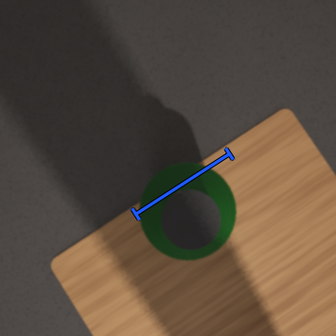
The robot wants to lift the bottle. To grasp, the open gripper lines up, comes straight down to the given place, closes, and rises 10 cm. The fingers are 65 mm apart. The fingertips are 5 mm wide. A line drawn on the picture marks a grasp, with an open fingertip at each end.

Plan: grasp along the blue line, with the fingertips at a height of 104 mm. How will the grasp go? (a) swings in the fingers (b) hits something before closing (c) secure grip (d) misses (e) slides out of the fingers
e
